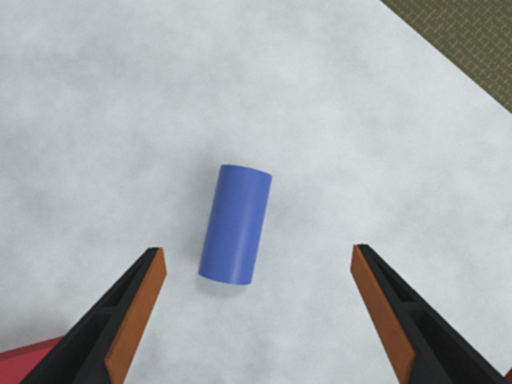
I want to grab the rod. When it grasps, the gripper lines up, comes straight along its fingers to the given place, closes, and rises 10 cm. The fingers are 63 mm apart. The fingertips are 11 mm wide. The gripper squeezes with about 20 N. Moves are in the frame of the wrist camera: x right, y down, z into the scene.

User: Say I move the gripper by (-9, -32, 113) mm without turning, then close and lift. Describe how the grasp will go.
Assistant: It's held firmly, and lifts cleanly.

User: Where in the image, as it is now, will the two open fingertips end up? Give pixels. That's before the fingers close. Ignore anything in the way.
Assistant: (199, 179) and (289, 178)
